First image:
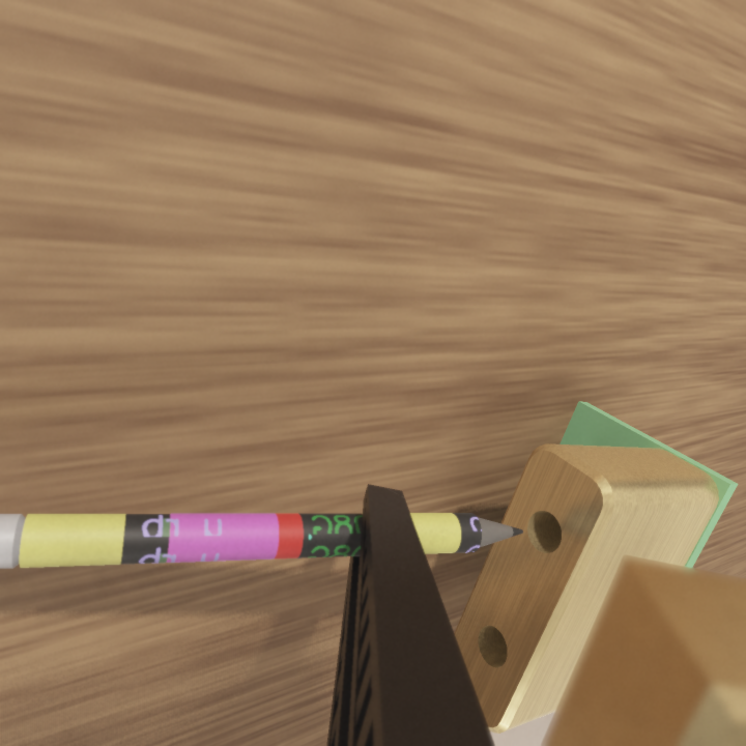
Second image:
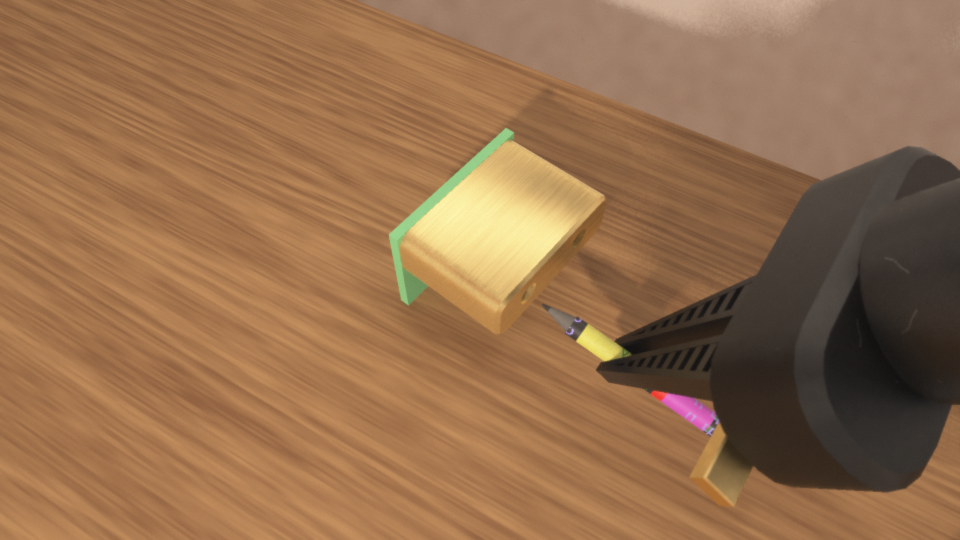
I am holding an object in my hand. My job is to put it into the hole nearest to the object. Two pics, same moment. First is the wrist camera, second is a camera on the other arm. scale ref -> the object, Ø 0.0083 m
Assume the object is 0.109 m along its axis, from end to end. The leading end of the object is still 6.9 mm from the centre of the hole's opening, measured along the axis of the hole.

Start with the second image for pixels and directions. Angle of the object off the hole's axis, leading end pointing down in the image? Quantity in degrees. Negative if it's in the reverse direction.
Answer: -1

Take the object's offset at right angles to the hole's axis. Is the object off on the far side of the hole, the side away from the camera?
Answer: Yes

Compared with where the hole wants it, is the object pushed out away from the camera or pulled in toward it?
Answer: Pushed out

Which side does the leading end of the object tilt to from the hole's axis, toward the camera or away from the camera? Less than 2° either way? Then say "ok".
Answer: toward

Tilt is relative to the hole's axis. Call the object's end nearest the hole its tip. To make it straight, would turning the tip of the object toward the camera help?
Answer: No

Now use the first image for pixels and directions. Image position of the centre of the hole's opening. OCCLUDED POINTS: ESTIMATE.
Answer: (544, 531)

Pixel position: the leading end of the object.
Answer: (522, 531)

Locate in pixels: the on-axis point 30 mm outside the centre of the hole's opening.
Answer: (450, 541)

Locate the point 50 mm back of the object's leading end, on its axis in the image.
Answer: (311, 535)

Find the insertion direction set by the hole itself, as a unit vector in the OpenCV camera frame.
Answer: [0.81, 0.10, 0.58]

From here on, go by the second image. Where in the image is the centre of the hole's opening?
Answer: (528, 293)

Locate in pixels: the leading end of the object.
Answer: (542, 304)

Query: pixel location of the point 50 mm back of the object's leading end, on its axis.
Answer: (649, 380)

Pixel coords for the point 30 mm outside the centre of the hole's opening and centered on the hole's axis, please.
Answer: (591, 336)

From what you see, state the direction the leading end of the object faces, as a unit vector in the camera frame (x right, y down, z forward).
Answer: [-0.81, -0.57, 0.14]

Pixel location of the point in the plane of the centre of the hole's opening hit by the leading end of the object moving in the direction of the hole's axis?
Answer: (528, 294)

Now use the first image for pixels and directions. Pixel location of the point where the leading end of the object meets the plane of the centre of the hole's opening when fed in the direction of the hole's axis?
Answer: (541, 529)

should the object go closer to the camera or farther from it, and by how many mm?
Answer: closer to the camera, 1 mm

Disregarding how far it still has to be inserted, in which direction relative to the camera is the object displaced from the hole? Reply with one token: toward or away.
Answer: away
